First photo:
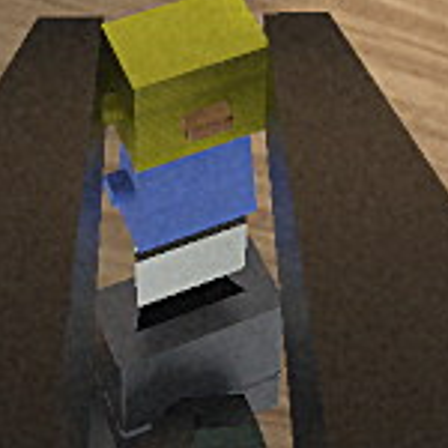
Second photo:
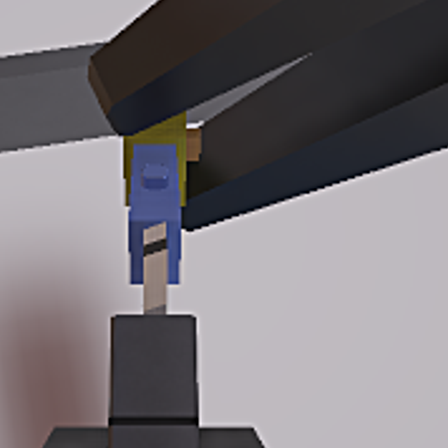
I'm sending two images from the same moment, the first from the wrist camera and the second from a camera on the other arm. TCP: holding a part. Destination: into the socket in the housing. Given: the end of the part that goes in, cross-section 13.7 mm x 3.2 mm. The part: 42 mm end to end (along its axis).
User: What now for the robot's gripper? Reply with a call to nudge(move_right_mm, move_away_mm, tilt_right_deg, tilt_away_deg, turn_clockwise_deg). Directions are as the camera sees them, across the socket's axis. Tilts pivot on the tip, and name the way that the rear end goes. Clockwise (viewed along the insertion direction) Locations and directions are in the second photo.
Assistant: nudge(-0.2, 0.0, 0, 0, 0)
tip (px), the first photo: (186, 277)
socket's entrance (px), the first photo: (186, 299)
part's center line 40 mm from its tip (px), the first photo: (185, 50)
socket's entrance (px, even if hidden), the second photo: (153, 363)
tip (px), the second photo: (154, 333)
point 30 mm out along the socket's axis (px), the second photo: (153, 192)
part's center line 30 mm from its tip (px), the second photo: (154, 169)
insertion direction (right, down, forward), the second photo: [0.00, 0.77, -0.64]
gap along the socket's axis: 4.8 mm
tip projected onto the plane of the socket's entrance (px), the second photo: (154, 363)
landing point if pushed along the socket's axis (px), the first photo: (186, 300)

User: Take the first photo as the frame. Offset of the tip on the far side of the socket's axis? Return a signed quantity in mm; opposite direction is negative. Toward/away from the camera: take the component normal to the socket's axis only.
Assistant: -0.2
